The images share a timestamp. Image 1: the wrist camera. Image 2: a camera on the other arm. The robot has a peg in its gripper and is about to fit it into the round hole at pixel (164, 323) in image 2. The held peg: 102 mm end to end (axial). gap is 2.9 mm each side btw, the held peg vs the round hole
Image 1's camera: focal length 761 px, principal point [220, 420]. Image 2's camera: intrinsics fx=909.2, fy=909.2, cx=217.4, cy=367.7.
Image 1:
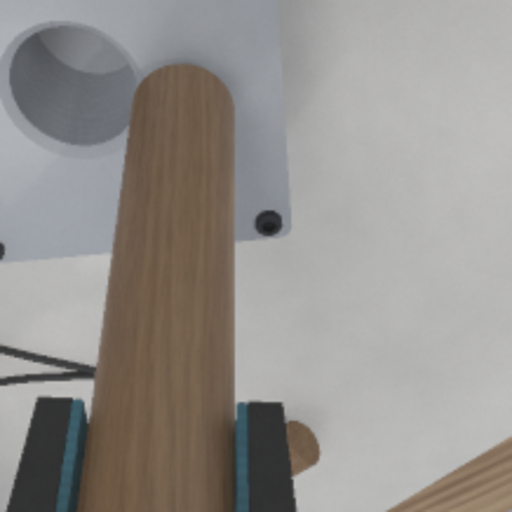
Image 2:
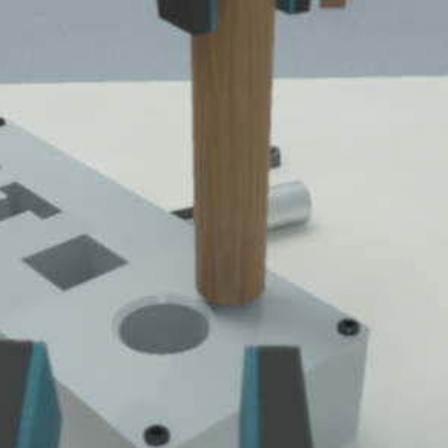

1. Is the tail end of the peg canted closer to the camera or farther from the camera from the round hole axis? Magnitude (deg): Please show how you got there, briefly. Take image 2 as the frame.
If it were straight, the peg would be seen about 57° from end-on
It's seen about 57° from end-on
Its tail end leans 57 - 57 = 0°
Final answer: 0 deg

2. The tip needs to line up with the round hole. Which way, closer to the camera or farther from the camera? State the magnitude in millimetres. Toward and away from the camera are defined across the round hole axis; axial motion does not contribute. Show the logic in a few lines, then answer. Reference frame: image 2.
Image 2: tip at [230, 288], round hole at [164, 323]
Image 1: tip at [183, 109], round hole at [73, 95]
Let g be the gap along the axis, d the offset away from image 2's camera, and s the offset to the right in image 2
s ≈ 19.7 mm
In image 2 it looks 9.4 mm out along the axis: 0.82 g + 0.57 d - 0.03 s = 9.4
In image 1 it looks -3.9 mm out along the axis: 0.54 g - 0.82 d + 0.18 s = -3.9
Solving: g = 4.0 mm, d = 11.7 mm
Final answer: closer, 11.7 mm

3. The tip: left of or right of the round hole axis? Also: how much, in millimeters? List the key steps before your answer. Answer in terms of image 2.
Tip at [230, 288], round hole at [164, 323]
Gap along the axis ≈ 3.9 mm
Pushed straight in, it lands at [230, 299]
Its miss has a component of 66.8 px right
Scale that way ≈ 3.39 px/mm
Offset = 66.8 / 3.39 = 19.7 mm
Final answer: right, 19.7 mm
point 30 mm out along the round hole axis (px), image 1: [53, 187]
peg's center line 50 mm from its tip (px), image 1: [172, 283]
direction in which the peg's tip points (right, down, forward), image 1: [0.01, -0.82, 0.58]
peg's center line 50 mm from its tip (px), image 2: [231, 129]
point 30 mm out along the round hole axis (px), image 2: [159, 231]
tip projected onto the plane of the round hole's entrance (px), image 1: [184, 98]
